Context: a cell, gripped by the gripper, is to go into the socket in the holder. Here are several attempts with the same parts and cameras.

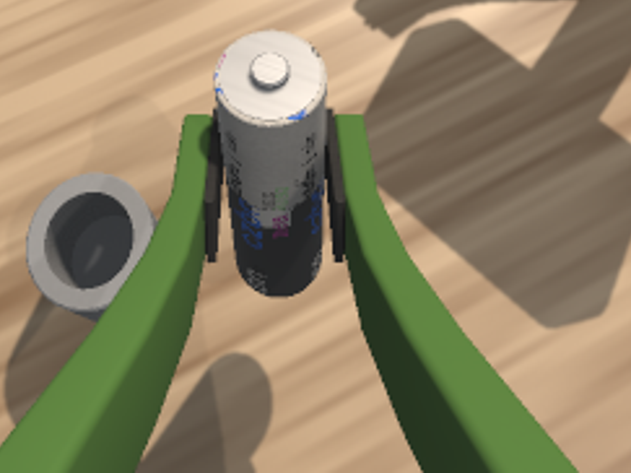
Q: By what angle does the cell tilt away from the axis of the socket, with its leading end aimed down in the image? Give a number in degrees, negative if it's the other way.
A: 17

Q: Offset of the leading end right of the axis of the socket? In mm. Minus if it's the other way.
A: 31.9

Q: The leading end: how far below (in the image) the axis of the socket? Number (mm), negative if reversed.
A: 2.6
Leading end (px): [278, 253]

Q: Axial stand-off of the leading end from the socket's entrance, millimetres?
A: Unclear when looking along the axis: about 0 to 16 mm. A side view would help.

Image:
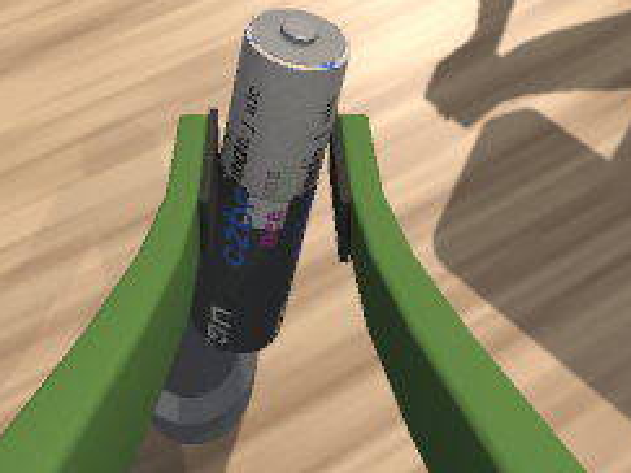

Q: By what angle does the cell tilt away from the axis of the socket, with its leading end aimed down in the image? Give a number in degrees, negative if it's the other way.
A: 29

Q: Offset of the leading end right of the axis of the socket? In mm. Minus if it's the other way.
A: 6.9

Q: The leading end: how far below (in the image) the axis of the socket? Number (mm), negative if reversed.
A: -2.5
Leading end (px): [235, 312]

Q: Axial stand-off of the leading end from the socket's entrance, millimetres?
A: Unclear when looking along the axis: about 4 to 20 mm. A side view would help.

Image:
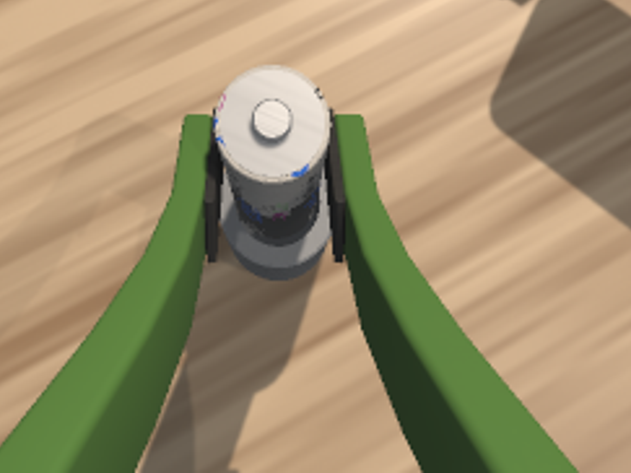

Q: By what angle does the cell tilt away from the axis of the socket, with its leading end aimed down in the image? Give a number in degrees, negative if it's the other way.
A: 1

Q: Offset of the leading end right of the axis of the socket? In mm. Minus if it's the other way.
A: -0.3

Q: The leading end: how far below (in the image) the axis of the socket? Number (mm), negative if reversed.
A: -0.2
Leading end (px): [275, 193]

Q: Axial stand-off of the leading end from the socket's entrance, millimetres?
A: Unclear when looking along the axis: about 2 to 19 mm. A side view would help.

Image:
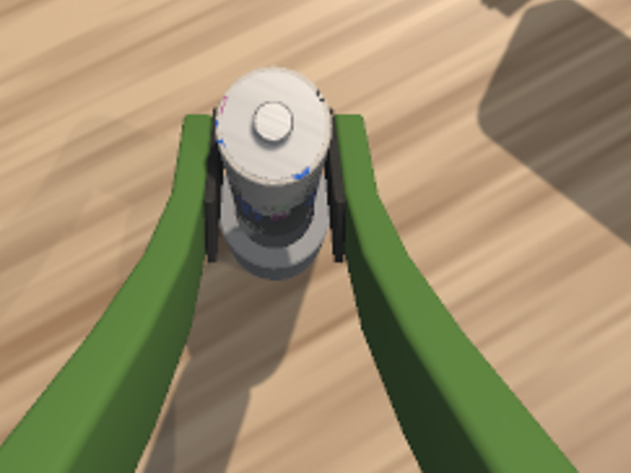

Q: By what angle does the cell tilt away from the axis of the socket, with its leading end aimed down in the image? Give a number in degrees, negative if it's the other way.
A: 0

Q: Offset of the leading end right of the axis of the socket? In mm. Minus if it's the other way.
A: 0.0

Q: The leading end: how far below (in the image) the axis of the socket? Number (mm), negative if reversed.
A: 0.0
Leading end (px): [274, 191]

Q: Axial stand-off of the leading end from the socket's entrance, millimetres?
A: Unclear when looking along the axis: about 11 to 30 mm. A side view would help.

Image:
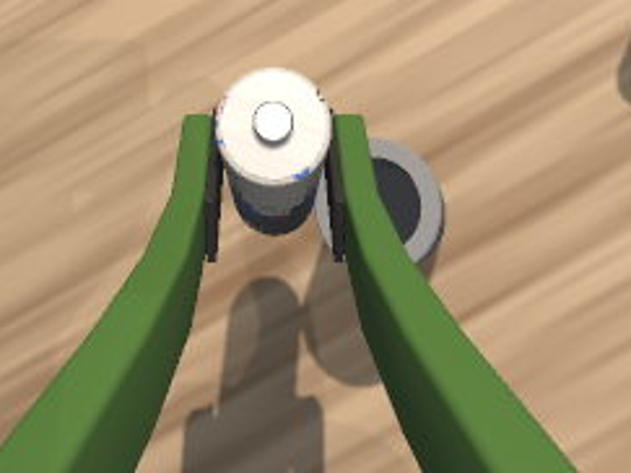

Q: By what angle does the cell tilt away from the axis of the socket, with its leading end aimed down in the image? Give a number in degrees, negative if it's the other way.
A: 6

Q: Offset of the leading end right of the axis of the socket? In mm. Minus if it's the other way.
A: -17.1

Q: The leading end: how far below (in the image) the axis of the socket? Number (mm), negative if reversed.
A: -2.1
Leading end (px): [274, 191]

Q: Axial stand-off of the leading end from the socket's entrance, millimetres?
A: Unclear when looking along the axis: about 0 to 16 mm. A side view would help.

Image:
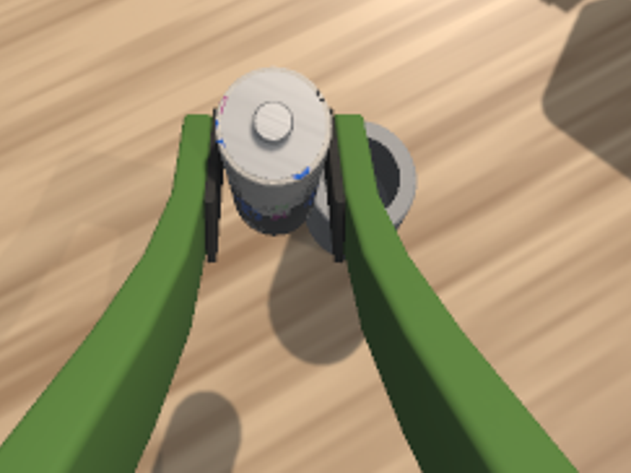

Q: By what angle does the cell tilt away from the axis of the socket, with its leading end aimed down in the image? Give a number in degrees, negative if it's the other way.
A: -4

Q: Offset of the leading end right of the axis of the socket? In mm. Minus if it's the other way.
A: -17.2

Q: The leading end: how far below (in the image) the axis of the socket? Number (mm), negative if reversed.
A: 7.5
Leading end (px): [274, 191]

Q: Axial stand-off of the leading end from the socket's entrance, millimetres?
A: Unclear when looking along the axis: about 17 to 36 mm. A side view would help.

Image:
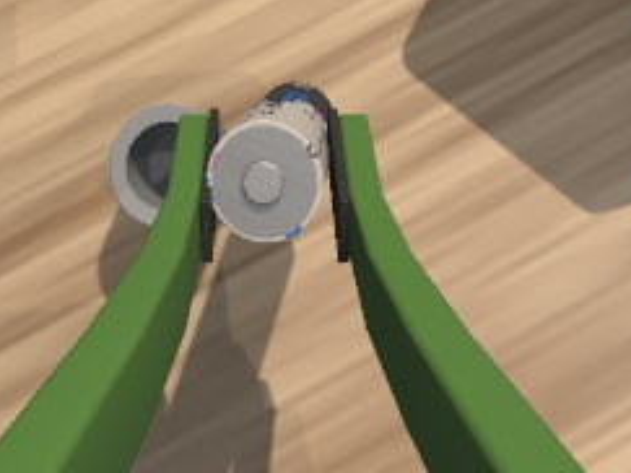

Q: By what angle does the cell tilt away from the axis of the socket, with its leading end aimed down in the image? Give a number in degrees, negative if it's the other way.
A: -11

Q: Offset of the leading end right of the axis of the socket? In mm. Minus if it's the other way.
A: 24.0

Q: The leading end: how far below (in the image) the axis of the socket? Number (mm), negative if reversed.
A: -6.9
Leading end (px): [296, 123]

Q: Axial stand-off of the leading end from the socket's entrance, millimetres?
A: Unclear when looking along the axis: about 1 to 19 mm. A side view would help.

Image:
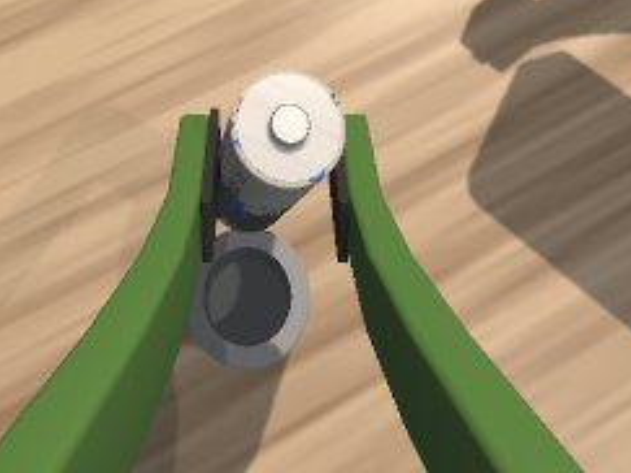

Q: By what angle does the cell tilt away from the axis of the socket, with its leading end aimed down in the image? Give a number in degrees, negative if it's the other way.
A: -1

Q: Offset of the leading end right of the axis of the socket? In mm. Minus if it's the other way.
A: 0.1

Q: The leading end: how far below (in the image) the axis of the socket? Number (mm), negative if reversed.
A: -16.1
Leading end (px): [247, 188]

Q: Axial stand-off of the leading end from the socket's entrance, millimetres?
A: Unclear when looking along the axis: about 3 to 21 mm. A side view would help.
